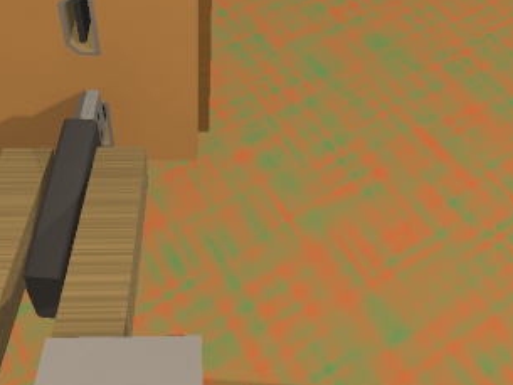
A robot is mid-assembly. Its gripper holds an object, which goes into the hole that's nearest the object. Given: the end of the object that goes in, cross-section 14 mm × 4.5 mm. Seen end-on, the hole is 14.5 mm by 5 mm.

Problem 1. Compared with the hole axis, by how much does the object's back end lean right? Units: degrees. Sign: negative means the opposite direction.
-2.6

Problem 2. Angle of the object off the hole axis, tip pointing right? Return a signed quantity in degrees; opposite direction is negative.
+2.6

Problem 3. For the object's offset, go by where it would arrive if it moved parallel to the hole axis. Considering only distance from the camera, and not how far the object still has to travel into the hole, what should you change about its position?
Move it farther from the camera

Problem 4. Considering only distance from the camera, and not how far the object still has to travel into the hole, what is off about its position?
It is too close to the camera

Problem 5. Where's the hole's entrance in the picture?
[96, 125]

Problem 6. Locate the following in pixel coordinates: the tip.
[93, 109]

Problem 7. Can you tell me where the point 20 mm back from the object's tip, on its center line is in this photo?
[75, 185]

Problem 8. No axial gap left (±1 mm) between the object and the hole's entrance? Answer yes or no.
yes

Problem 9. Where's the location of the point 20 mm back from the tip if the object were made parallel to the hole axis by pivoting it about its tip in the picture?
[80, 185]

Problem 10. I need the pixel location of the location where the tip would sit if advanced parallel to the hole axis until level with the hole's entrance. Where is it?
[93, 108]
